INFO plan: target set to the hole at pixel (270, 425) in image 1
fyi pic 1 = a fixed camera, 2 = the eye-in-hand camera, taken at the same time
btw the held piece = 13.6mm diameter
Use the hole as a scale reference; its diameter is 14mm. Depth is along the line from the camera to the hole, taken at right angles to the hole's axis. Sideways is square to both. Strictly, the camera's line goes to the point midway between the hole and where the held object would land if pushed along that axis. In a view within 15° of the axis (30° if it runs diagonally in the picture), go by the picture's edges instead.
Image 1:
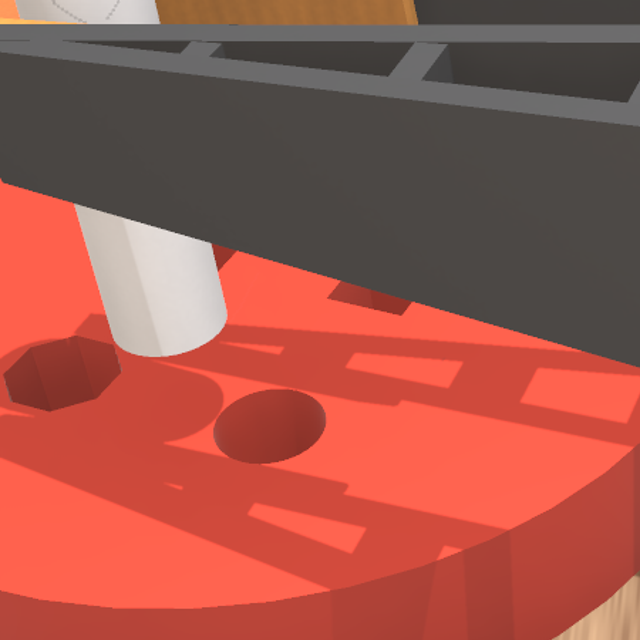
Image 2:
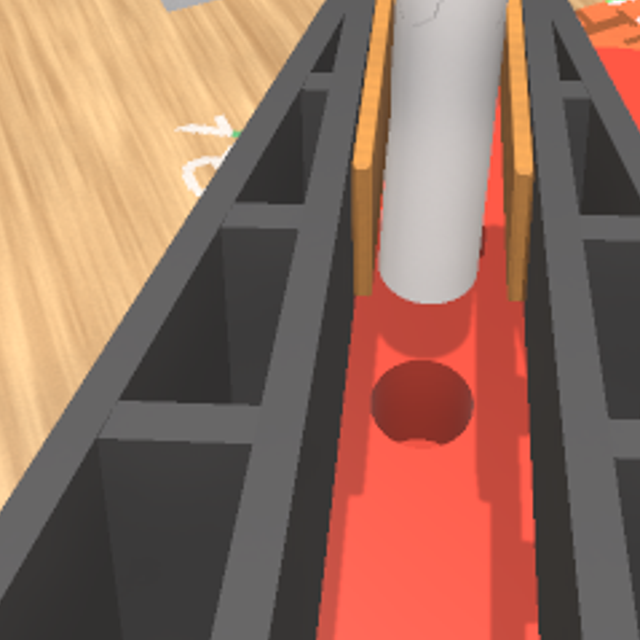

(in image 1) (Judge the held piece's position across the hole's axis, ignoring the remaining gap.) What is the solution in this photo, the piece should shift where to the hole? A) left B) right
B

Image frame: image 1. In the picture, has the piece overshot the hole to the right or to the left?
It has overshot to the left.

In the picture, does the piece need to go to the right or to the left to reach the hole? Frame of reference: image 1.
It needs to go to the right.

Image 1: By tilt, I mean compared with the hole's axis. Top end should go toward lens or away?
toward

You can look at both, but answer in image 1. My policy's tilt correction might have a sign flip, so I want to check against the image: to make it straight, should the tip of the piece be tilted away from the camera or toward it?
The tip should be tilted away from the camera.

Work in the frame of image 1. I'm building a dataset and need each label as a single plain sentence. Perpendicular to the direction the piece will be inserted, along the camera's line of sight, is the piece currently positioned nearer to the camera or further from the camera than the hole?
It is positioned further from the camera.

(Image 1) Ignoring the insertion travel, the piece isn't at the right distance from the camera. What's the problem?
It's too far from the camera.

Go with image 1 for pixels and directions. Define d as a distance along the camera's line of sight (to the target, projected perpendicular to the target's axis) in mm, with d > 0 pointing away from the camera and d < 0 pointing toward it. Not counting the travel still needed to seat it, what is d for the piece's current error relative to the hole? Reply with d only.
6.2
